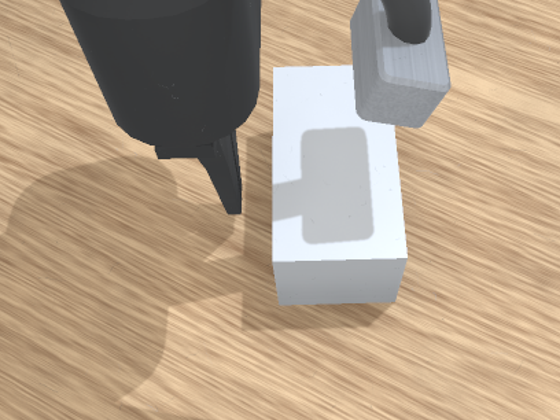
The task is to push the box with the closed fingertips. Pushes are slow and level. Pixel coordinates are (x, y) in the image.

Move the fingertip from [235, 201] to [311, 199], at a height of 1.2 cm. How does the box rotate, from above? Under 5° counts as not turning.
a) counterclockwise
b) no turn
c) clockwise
b
